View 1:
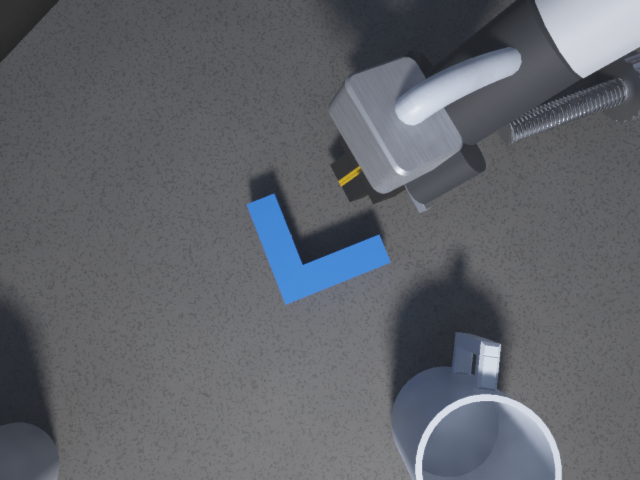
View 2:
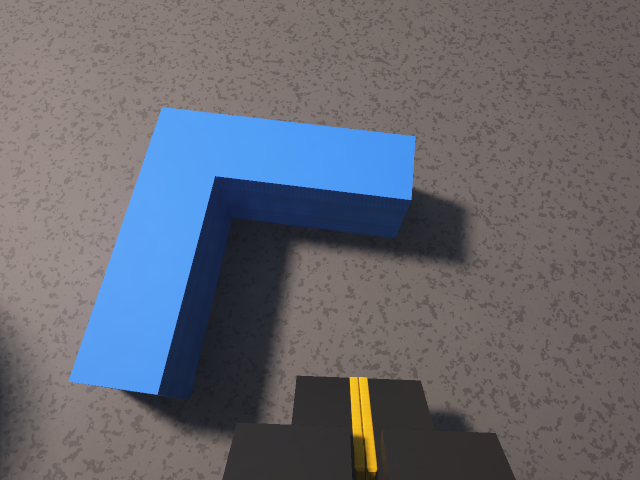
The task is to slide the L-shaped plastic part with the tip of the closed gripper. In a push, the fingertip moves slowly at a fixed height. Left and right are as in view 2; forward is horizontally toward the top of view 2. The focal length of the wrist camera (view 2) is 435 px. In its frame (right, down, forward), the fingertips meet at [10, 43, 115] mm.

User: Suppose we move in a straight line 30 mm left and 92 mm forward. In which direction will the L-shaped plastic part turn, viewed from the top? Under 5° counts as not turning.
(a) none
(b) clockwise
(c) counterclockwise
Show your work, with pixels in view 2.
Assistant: The push goes from [356, 403] to [260, 120].
In view 2, it goes mostly up.
The center of mass is at [235, 220]. Projected to the push's height, it's at [237, 224].
The push's line passes right of the center of mass.
Pushing up, right of the center of mass, turns it counterclockwise.
Answer: c

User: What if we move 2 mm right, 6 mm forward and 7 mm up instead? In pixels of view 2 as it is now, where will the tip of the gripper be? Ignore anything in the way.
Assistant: [366, 377]

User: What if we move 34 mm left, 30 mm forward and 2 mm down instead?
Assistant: [237, 295]
